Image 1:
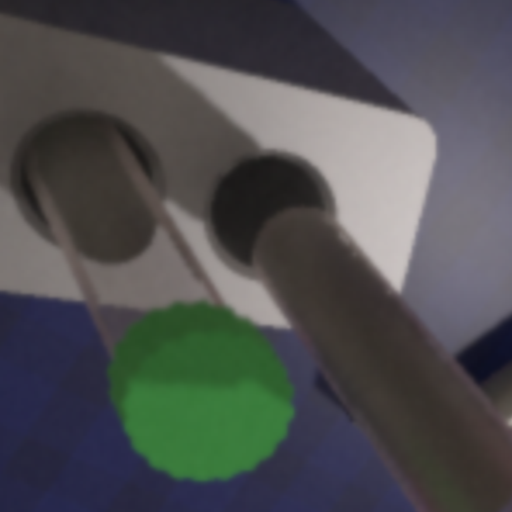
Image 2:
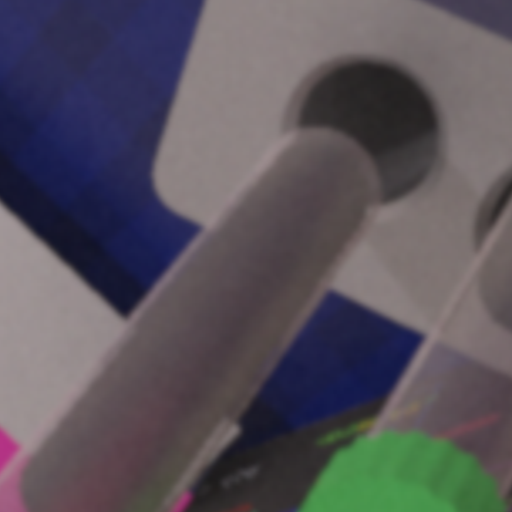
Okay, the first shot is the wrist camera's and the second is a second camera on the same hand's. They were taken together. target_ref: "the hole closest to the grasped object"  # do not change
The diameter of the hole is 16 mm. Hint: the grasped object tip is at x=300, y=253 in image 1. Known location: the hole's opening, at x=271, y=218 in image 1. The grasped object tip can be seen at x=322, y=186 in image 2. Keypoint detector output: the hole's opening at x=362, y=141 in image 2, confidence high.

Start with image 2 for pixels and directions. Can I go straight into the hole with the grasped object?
Yes. It's lined up and straight, so slide it straight in.
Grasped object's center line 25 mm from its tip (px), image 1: x=364, y=337
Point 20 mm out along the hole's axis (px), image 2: x=297, y=226
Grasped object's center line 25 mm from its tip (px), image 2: x=231, y=305
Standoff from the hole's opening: 12 mm
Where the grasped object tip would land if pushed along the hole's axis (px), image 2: x=358, y=138
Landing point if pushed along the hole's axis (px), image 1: x=274, y=219
